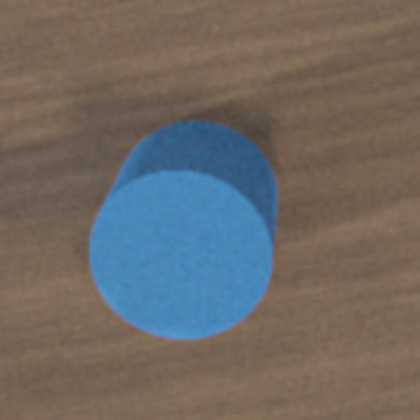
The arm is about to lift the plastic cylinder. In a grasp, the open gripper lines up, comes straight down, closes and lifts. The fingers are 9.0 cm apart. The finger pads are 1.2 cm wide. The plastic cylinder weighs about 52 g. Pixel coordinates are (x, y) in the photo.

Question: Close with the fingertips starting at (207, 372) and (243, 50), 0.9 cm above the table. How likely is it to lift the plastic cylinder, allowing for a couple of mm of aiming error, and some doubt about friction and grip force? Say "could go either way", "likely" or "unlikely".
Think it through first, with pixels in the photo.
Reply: Way in: clear.
The fingers overlap it by 3.2 cm from their tips.
Width at the pads: 4.1 cm
Once gripped, the pads press on it about 5° from head-on.
Weight: about 52 g
Center of mass: (189, 225), 0.8 cm horizontally from the middle of where it's gripped
The pads can hold that.
Answer: likely
